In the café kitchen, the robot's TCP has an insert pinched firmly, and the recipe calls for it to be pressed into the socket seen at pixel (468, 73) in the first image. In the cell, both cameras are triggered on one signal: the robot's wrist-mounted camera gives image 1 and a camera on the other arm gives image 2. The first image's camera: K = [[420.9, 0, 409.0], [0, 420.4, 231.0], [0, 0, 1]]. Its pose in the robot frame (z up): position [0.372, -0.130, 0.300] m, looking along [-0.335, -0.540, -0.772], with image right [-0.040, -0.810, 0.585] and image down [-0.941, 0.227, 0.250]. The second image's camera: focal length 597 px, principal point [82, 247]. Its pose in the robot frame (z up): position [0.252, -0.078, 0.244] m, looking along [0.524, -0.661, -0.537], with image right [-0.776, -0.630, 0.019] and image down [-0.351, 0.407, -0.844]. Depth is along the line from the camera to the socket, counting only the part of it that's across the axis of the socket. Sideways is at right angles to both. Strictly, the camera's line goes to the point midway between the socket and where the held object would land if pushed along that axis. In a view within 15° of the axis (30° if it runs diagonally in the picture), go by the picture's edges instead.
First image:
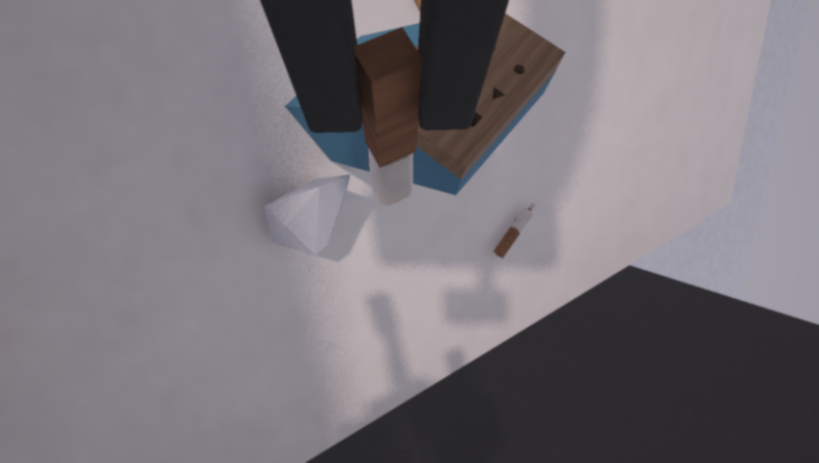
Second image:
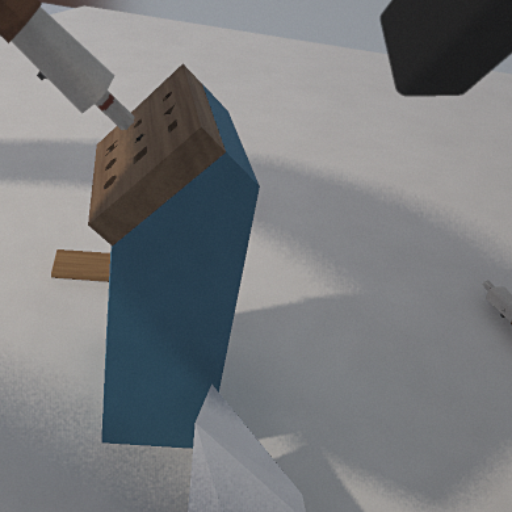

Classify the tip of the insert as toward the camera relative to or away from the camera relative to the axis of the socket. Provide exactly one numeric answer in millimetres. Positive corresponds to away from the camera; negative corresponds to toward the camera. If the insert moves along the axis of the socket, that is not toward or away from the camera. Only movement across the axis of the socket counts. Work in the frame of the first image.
-76.0
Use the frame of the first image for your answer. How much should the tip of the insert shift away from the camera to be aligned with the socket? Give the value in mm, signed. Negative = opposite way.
+76.0
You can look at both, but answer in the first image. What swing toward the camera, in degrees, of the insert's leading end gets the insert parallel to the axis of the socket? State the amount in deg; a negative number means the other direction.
0.0
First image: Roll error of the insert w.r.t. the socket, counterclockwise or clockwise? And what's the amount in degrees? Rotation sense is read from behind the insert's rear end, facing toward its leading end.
22.5° clockwise
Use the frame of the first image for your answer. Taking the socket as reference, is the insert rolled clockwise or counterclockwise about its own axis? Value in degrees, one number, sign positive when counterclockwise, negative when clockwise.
-22.5
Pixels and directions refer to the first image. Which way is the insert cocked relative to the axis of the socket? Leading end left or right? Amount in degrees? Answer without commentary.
0.0°
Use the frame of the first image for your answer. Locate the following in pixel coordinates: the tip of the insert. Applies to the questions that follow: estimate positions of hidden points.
[392, 200]
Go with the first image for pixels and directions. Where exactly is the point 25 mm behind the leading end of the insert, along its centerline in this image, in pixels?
[391, 166]
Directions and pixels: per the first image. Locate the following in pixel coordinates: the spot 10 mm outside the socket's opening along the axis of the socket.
[471, 58]
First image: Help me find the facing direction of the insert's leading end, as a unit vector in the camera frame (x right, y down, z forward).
[-0.03, 0.30, 0.95]
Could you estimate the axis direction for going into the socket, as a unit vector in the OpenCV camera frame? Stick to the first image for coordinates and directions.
[-0.03, 0.30, 0.95]
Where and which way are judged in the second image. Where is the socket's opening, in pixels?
[139, 138]
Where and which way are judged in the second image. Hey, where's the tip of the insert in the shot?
[129, 124]
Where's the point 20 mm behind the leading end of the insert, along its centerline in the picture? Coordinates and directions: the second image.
[73, 70]
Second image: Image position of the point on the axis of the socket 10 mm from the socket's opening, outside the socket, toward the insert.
[121, 121]
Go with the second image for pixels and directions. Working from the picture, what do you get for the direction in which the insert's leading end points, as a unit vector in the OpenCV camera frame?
[0.72, 0.61, 0.33]
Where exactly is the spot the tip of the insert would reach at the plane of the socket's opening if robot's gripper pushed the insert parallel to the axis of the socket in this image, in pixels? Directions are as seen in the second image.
[199, 192]
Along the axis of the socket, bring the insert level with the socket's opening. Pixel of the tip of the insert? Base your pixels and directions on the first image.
[393, 226]
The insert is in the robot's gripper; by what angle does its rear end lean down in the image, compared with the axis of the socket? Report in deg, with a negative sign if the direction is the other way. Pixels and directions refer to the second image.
0.0
